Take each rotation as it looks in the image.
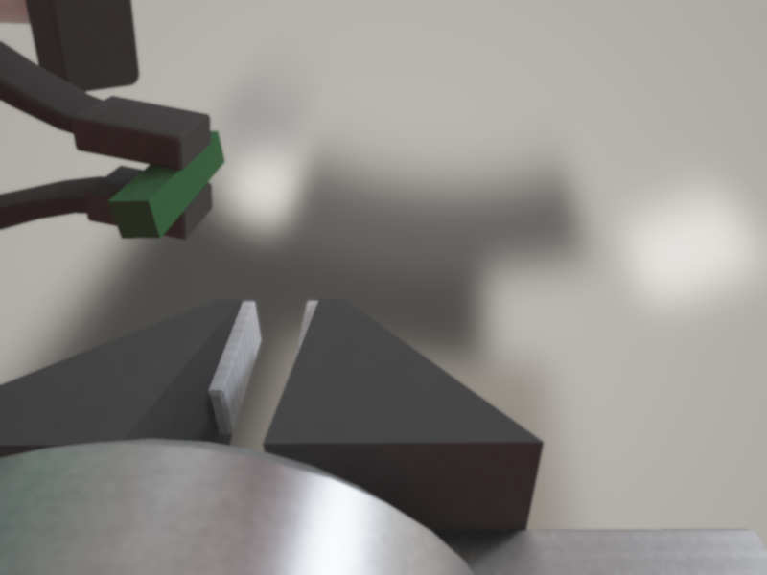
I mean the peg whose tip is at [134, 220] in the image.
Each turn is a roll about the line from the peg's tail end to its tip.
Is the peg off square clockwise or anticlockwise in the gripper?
Anticlockwise
